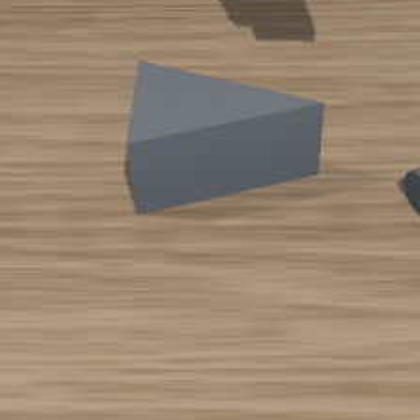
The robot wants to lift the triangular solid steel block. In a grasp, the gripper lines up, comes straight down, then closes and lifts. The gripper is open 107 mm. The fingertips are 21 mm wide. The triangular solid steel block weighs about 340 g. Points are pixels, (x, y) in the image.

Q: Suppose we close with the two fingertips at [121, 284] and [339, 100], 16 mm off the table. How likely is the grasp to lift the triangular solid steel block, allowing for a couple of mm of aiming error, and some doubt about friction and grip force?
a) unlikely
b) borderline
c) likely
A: c
